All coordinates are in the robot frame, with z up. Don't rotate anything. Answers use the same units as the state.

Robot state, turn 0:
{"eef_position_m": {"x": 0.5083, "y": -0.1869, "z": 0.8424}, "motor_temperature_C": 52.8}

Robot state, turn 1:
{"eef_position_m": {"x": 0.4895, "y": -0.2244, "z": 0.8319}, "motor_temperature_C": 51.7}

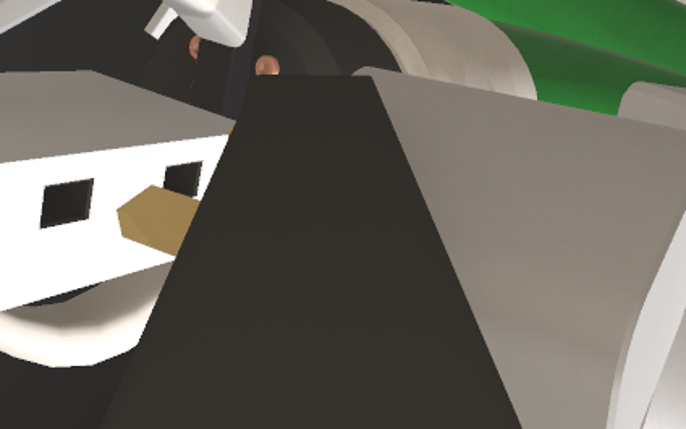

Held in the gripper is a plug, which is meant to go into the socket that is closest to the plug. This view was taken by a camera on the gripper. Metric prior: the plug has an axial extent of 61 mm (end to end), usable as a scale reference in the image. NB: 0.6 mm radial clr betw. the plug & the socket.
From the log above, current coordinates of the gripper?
{"x": 0.4895, "y": -0.2244, "z": 0.8319}

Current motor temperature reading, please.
51.7 C

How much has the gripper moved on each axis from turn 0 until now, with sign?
{"x": -0.0188, "y": -0.0375, "z": -0.0105}
